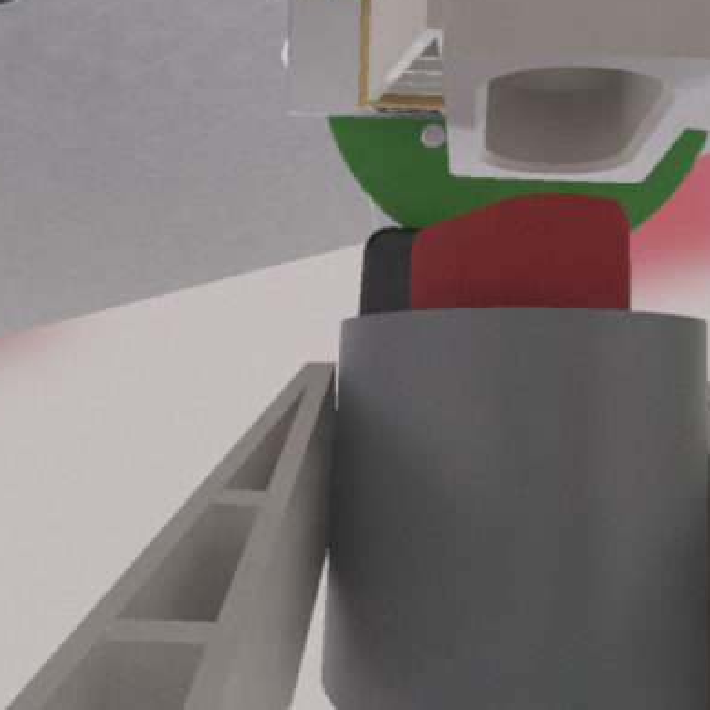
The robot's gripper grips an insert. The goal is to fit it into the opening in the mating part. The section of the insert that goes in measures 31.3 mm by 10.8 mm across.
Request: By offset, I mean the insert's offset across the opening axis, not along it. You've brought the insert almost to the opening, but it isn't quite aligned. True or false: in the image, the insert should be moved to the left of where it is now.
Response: False
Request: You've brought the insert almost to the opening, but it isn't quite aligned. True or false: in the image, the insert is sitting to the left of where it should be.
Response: True
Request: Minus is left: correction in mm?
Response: 5 mm
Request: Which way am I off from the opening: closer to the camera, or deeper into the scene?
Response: Closer to the camera.
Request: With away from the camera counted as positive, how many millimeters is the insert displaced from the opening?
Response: -3 mm
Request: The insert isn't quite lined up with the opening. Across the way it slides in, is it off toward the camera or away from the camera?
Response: toward
